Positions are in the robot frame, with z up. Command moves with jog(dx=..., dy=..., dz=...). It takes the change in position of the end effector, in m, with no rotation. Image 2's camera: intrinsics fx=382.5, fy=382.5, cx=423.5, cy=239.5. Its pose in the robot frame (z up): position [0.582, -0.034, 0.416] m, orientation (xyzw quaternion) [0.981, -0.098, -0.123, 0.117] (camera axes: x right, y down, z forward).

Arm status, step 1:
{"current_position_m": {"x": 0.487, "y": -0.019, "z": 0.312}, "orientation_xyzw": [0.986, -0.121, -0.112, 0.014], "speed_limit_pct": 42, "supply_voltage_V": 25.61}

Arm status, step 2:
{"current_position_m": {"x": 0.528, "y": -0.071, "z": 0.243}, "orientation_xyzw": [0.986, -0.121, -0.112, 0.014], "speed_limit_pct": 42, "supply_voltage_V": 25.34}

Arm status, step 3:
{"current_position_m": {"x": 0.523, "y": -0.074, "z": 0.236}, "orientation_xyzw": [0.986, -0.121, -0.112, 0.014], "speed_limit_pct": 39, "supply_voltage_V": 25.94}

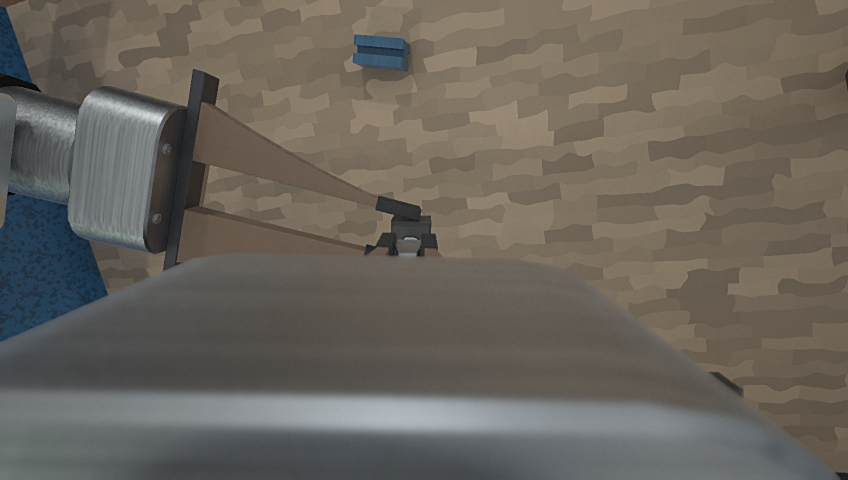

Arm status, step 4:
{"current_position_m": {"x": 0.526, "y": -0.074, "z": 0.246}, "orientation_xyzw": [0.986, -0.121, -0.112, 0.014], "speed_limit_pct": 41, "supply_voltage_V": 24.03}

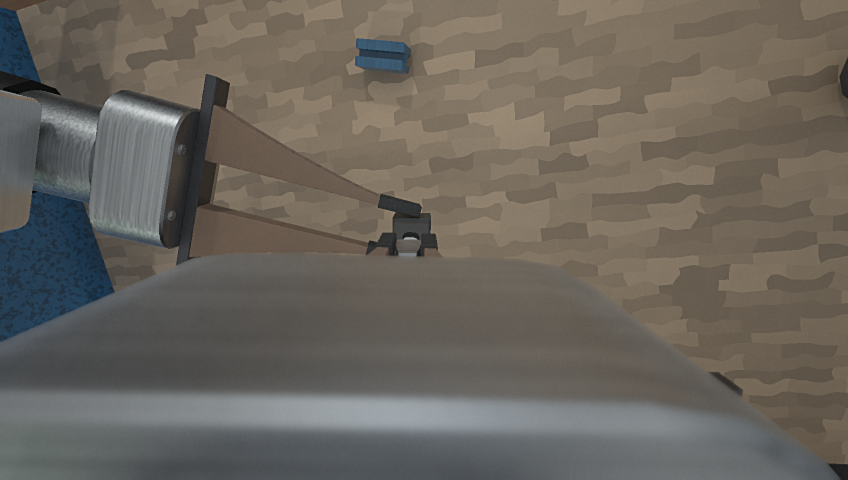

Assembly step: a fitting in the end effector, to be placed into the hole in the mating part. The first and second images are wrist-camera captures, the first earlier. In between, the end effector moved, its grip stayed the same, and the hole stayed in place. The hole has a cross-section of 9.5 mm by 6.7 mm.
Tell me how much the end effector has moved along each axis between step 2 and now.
{"x": -0.002, "y": -0.003, "z": 0.003}
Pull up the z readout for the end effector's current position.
0.246
